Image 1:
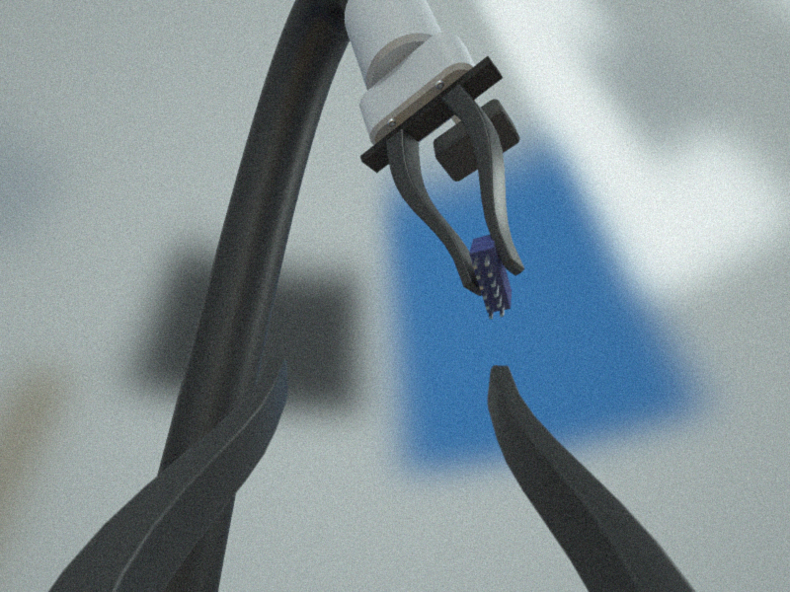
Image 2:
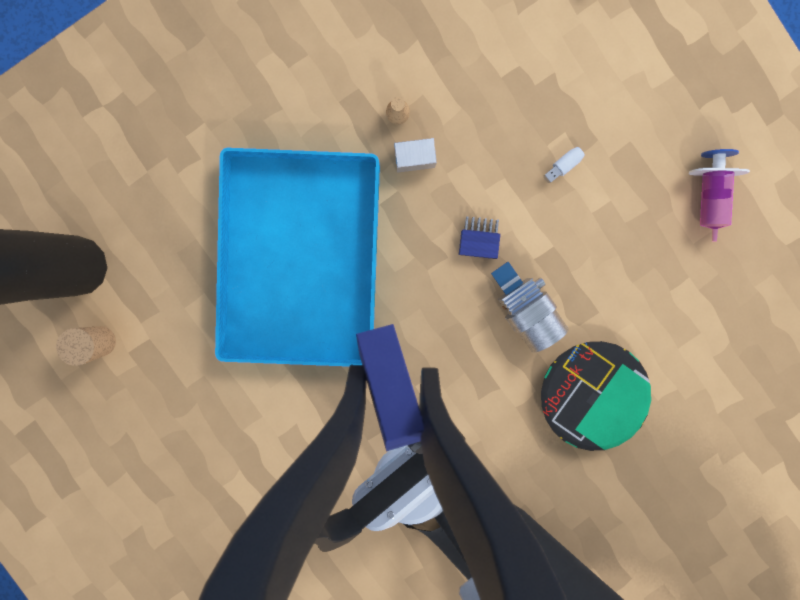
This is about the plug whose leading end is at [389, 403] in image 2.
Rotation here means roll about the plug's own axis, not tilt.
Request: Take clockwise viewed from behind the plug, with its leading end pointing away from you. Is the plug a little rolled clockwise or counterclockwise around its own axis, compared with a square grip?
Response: Counterclockwise

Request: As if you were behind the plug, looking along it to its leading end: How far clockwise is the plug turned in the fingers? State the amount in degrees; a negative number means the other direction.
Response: -18
